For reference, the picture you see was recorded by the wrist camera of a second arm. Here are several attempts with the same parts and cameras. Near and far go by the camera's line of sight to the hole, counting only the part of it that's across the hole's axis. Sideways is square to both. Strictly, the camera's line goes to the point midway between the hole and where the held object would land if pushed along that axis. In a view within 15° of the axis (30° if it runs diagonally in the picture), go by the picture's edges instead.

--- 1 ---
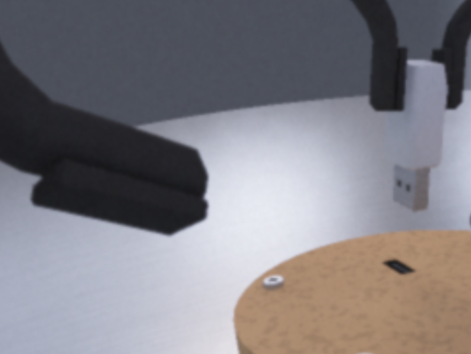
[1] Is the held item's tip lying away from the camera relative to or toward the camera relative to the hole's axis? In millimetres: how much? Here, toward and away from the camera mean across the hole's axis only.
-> 1.8 mm away
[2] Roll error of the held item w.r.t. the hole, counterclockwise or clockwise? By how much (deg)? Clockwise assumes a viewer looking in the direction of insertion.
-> 0°
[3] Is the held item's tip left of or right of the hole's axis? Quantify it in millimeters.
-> 3.3 mm right
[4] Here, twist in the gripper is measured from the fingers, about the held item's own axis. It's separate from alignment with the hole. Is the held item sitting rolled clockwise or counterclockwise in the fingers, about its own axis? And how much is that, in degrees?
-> 0°
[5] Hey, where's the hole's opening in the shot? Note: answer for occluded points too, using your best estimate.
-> (398, 266)
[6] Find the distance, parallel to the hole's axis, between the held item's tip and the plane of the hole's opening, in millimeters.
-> 17.1 mm

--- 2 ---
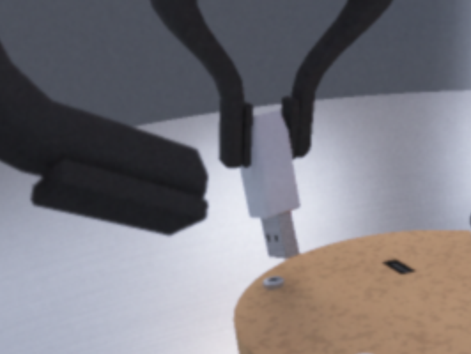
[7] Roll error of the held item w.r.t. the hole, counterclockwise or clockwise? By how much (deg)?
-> 8° counterclockwise
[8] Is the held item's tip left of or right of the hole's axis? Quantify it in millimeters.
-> 31.8 mm left
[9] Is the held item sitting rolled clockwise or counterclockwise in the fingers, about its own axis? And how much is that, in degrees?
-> 0°
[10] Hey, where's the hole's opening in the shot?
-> (398, 266)
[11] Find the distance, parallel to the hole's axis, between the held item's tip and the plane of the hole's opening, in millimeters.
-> 5.4 mm

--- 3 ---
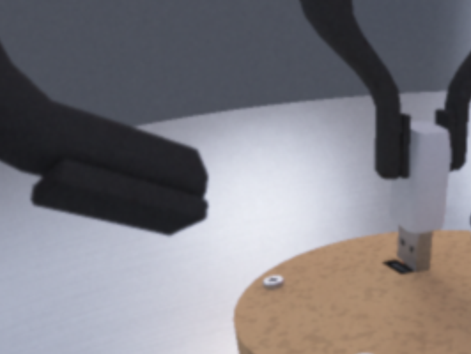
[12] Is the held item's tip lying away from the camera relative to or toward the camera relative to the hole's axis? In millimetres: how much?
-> 0.0 mm
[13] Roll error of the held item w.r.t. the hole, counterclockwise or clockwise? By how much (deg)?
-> 2° clockwise
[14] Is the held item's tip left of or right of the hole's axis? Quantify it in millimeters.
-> 4.1 mm right
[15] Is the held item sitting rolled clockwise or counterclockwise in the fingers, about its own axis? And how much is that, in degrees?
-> 2° clockwise
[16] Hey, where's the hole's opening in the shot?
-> (398, 266)
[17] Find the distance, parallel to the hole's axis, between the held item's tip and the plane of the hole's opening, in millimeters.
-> 0.7 mm

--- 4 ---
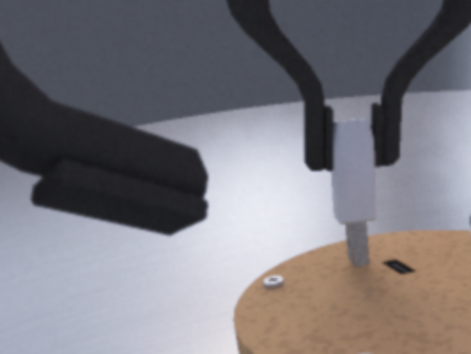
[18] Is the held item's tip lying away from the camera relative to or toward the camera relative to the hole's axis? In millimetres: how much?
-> 0.6 mm toward
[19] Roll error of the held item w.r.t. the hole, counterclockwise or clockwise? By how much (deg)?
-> 16° clockwise
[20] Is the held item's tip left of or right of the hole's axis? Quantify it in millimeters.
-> 11.1 mm left
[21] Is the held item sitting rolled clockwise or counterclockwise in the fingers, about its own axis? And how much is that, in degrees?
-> 0°
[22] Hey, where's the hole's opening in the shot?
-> (398, 266)
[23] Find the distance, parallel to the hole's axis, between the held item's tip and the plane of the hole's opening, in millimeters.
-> 2.3 mm
